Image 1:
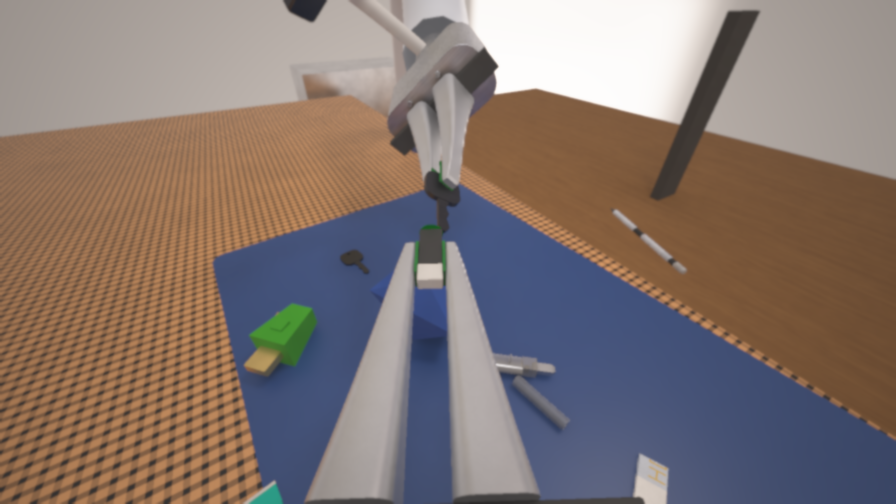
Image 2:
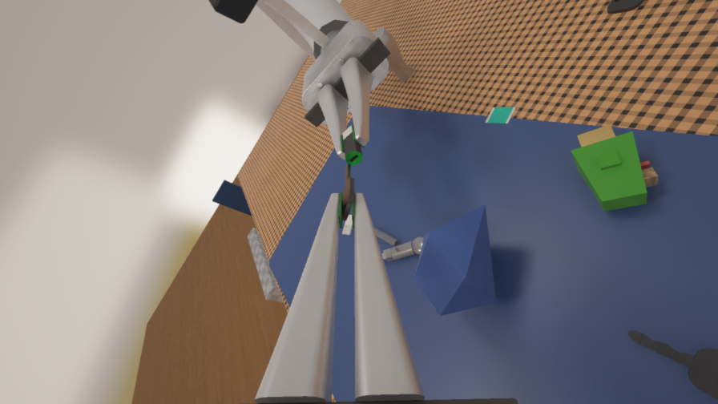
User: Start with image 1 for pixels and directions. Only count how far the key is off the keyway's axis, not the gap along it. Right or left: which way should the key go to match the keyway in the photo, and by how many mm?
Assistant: Left, 7 mm

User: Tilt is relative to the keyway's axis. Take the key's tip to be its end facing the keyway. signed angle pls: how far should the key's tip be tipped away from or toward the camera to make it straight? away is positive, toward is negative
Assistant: -7°
